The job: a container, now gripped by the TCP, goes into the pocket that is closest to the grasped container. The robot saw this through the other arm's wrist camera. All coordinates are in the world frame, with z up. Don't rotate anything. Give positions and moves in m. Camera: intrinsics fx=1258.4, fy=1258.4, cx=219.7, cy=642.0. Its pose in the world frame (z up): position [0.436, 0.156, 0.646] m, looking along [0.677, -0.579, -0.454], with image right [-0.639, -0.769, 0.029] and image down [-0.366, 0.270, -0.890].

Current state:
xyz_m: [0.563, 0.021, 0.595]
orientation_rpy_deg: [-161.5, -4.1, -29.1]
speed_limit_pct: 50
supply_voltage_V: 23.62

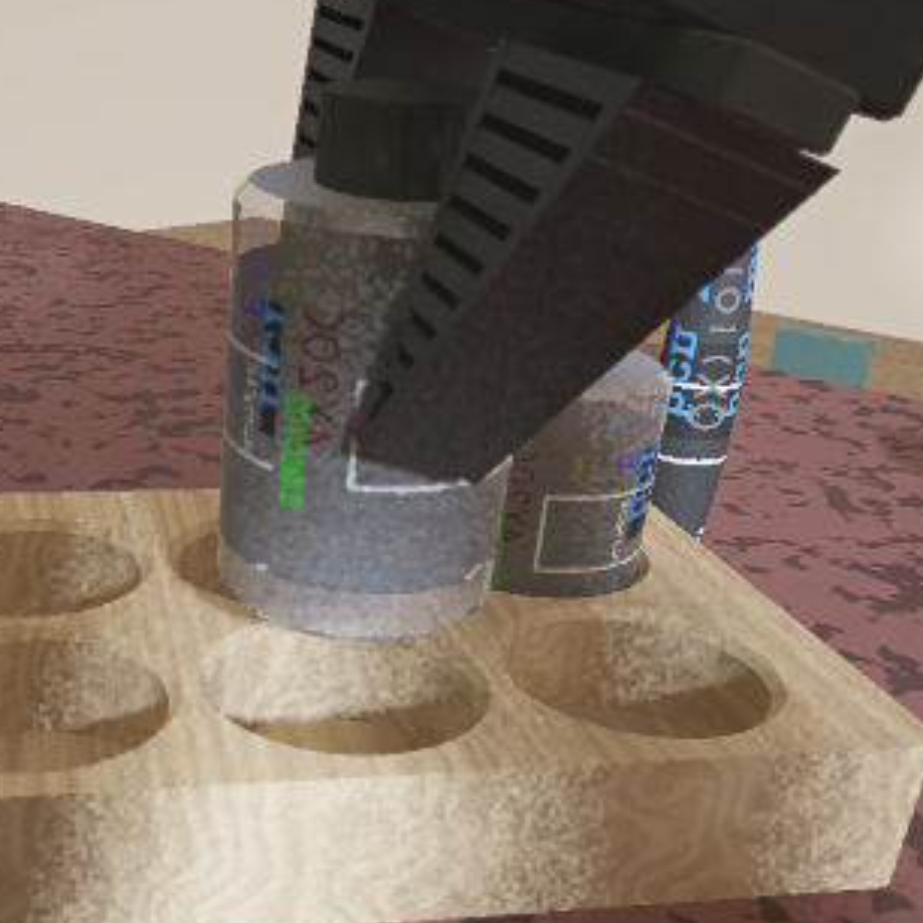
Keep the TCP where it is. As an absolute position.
[0.563, 0.021, 0.595]
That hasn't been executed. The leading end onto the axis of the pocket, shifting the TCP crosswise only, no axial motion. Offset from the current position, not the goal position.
[0.000, 0.000, 0.000]
